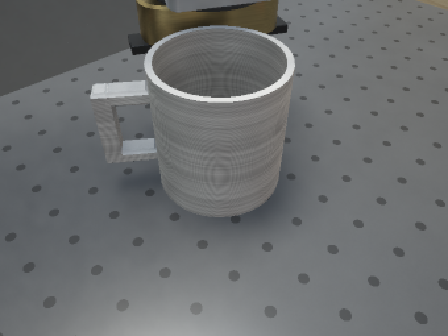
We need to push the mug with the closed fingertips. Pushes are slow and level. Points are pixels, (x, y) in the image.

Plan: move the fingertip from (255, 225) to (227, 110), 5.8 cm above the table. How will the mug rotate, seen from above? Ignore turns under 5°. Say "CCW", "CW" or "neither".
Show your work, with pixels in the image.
In the image, it goes mostly up.
The center of mass is at (209, 129). Projected to the push's height, it's at (208, 93).
The push's line passes right of the center of mass.
Pushing up, right of the center of mass, turns it counterclockwise.
Answer: CCW
